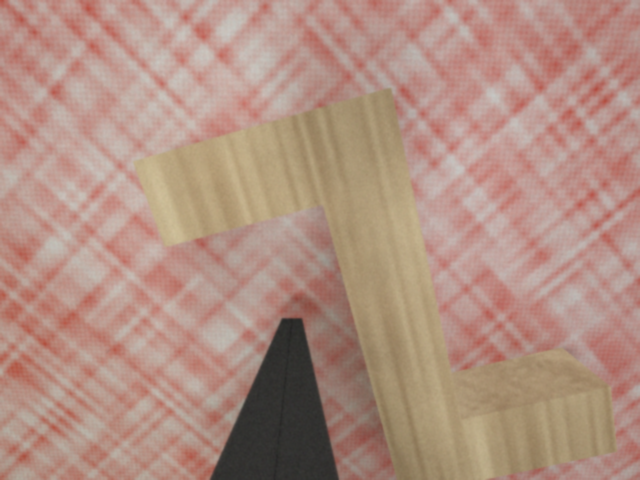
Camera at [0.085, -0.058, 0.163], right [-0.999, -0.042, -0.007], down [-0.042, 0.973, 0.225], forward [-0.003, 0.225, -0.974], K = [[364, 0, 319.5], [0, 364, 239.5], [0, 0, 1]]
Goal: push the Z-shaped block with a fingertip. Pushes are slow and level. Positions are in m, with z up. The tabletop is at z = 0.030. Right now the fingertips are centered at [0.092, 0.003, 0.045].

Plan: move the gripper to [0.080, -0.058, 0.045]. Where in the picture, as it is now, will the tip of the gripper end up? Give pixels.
[338, 156]

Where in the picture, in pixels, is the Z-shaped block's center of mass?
[389, 303]

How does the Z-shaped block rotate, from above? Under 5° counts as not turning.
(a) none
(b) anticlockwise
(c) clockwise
c

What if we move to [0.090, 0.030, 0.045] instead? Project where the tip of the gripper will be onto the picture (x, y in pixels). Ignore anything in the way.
[297, 399]

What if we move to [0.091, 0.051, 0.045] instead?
[294, 445]

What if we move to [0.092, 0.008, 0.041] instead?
[293, 339]

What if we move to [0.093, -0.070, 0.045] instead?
[298, 116]
